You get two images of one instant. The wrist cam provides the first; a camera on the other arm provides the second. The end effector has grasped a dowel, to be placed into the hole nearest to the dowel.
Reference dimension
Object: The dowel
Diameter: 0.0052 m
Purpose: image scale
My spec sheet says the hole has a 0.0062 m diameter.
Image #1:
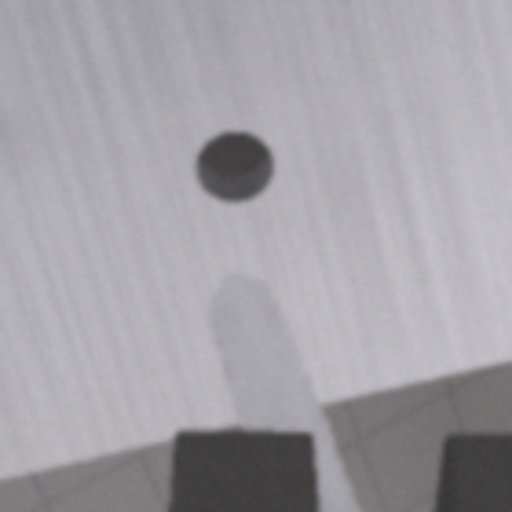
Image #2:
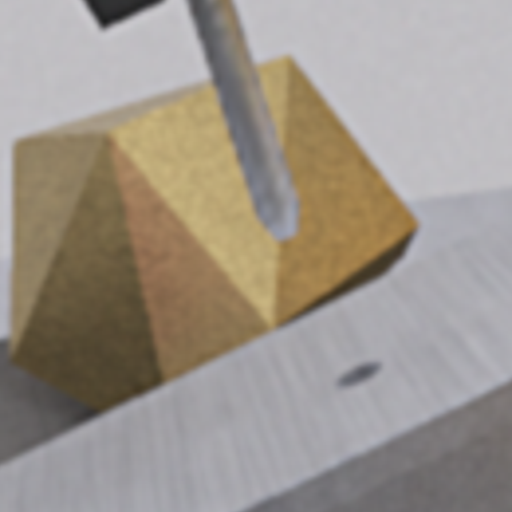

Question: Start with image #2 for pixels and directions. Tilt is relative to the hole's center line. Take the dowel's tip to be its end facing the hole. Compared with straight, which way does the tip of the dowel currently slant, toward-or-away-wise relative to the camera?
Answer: Away from the camera

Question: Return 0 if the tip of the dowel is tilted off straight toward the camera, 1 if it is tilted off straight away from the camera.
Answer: 1

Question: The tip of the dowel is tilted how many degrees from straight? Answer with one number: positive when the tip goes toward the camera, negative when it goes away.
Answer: -4°

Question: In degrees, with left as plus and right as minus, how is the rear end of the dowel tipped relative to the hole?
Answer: -8°

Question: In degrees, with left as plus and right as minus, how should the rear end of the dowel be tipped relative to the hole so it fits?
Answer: +8°
